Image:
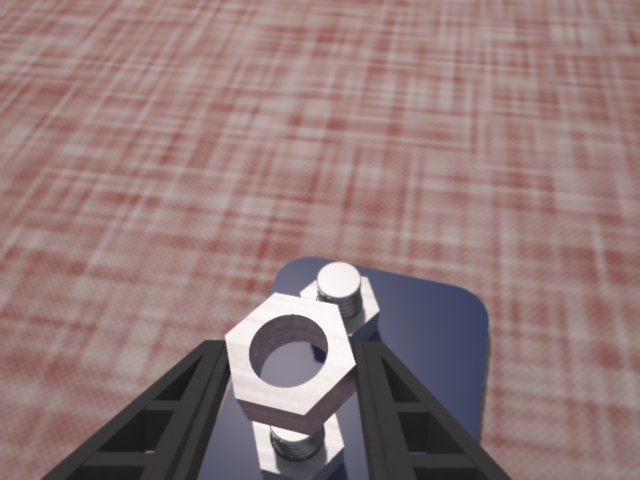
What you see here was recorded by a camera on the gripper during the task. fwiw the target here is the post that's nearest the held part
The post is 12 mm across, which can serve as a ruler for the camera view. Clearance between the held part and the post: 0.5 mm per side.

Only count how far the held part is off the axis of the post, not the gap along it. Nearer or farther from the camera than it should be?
nearer
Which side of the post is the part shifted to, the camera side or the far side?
The camera side, 4.4 mm.
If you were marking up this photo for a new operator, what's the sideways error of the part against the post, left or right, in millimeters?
Right, 1.7 mm
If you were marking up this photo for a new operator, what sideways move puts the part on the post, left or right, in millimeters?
Left, 1.7 mm
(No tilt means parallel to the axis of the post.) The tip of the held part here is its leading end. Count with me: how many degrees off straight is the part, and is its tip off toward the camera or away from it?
2.1 degrees, away from the camera.
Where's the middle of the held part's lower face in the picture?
(296, 375)
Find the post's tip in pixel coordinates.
(294, 415)
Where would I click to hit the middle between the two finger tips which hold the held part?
(293, 351)
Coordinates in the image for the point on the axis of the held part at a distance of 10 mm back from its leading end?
(288, 350)
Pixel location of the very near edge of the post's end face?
(298, 441)
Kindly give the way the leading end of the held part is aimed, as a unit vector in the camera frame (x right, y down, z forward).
[0.09, 0.60, 0.80]
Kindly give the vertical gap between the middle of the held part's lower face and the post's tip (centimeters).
2.77 cm
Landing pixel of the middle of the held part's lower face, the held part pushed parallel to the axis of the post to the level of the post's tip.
(305, 434)
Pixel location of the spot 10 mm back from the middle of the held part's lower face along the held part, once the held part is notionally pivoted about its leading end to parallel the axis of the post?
(292, 347)
